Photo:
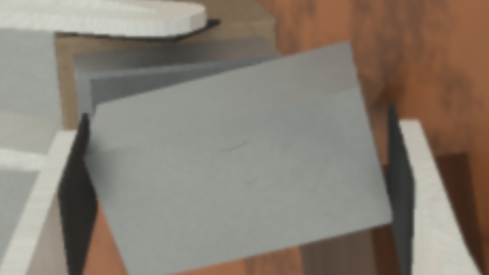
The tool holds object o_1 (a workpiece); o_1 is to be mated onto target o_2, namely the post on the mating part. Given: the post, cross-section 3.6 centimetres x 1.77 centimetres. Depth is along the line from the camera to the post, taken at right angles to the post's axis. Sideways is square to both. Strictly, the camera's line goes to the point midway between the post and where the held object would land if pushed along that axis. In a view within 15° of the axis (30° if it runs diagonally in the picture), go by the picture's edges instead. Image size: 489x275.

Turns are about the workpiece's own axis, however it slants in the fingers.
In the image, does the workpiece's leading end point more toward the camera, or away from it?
Away
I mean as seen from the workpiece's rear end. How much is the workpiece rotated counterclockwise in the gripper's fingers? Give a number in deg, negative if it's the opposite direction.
14
